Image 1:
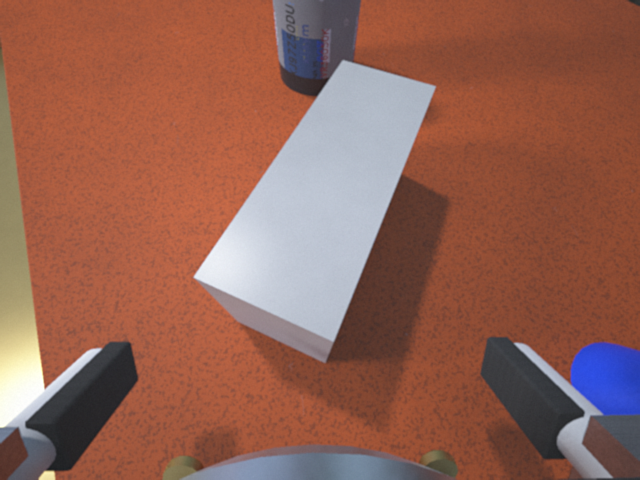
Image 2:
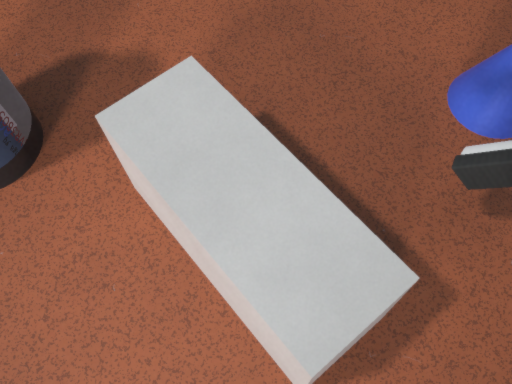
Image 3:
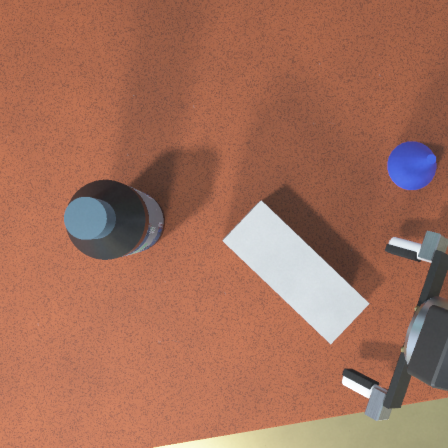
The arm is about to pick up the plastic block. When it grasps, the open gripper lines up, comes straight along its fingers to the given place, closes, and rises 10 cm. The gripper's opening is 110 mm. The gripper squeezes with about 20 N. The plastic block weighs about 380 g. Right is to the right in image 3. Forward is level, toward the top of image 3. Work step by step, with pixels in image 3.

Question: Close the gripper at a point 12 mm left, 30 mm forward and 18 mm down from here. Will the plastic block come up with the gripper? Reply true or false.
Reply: Open fingertips: (330, 330) and (368, 219)
Their height above the table: 38 mm
Way in: a finger hits the plastic block at (333, 333).
Answer: false
